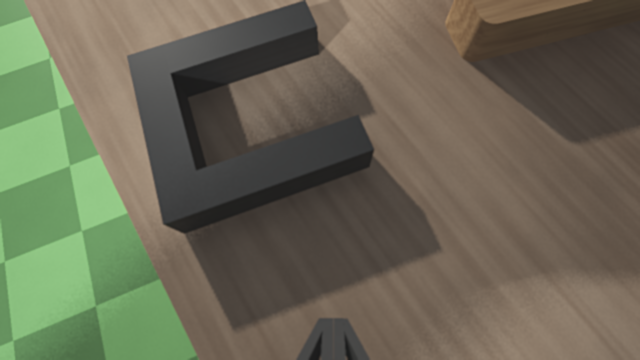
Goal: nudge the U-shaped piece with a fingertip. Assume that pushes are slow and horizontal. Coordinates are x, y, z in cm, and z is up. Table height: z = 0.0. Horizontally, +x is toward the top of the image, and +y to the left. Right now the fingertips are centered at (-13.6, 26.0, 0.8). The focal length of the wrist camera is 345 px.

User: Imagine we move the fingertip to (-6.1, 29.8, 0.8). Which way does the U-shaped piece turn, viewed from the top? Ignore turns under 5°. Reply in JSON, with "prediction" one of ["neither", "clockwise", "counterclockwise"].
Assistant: {"prediction": "neither"}

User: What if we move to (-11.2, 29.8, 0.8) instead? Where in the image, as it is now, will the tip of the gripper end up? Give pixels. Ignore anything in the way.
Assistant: (225, 254)

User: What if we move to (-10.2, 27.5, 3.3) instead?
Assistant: (281, 207)
